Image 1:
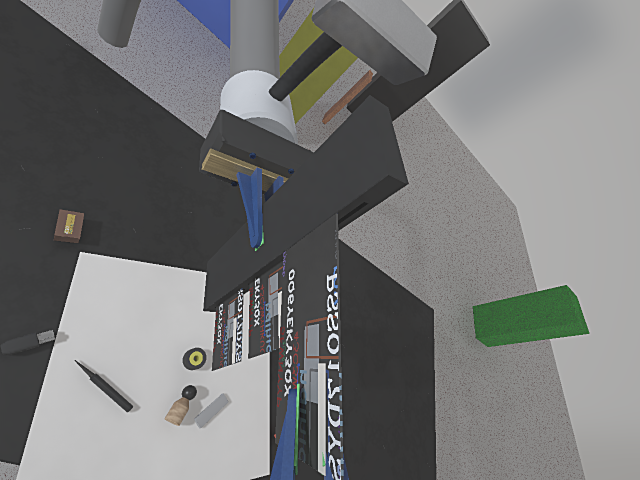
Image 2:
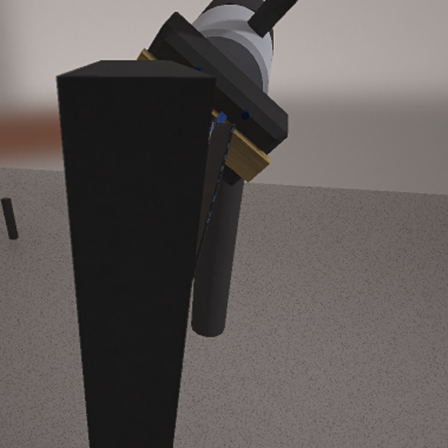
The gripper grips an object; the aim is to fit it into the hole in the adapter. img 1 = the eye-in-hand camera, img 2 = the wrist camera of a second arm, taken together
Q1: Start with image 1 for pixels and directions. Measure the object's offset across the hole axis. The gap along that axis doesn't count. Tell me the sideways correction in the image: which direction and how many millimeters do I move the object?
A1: Right, 11.4 mm

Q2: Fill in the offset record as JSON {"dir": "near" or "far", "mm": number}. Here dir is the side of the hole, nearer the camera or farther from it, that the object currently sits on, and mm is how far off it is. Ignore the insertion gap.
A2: {"dir": "near", "mm": 18.9}

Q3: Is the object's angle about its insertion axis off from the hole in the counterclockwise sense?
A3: Yes.

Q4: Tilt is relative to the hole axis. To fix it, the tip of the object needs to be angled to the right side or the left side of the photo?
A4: It needs to be angled to the left side.

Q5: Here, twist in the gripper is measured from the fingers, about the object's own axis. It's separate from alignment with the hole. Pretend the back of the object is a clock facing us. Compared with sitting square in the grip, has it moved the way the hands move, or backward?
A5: It has moved the way the hands move, 26°.

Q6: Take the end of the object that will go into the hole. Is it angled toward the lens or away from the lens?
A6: Toward the lens

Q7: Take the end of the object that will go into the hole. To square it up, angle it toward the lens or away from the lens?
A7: Away from the lens
